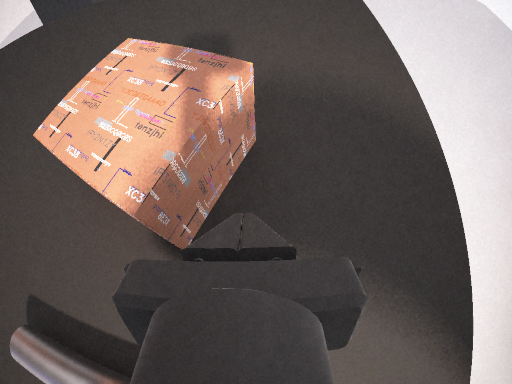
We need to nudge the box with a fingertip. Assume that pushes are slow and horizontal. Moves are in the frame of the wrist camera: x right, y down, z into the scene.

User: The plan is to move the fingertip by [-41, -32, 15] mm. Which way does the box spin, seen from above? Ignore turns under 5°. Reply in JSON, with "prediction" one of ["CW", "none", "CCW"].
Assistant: {"prediction": "none"}
